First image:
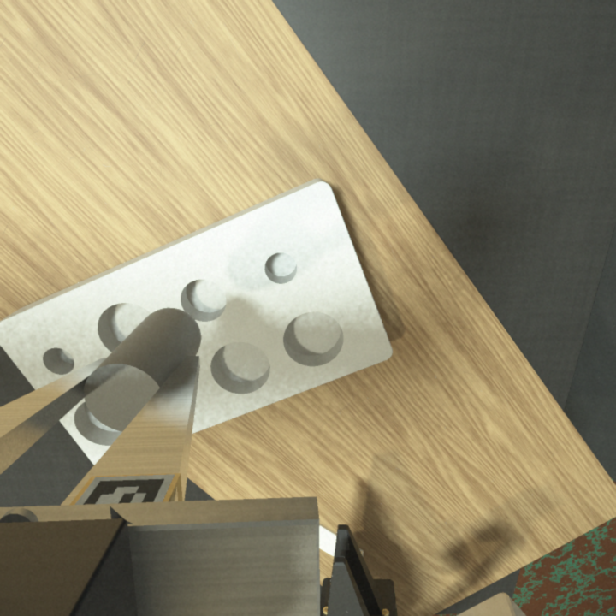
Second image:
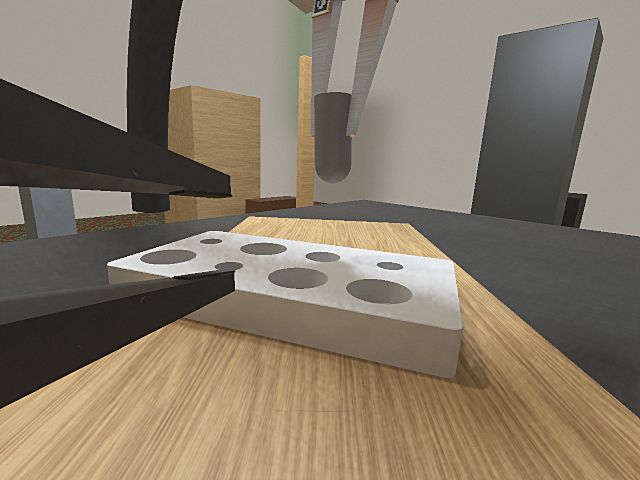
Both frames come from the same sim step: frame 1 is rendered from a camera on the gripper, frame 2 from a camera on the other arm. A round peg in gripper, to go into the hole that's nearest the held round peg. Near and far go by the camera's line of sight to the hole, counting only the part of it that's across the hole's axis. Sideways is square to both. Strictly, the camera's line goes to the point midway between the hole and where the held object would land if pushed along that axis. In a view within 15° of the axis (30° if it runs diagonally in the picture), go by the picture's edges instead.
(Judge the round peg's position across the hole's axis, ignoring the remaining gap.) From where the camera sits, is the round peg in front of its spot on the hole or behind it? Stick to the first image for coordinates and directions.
in front
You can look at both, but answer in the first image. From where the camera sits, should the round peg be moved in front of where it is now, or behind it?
behind
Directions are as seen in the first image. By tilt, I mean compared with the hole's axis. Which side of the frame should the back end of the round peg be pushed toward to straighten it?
Right
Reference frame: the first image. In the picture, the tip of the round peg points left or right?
right
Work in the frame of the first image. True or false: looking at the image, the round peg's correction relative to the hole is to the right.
True
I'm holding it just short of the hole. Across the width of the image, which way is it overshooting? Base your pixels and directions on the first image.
To the left.
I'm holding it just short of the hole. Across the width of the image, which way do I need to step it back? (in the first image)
To the right.
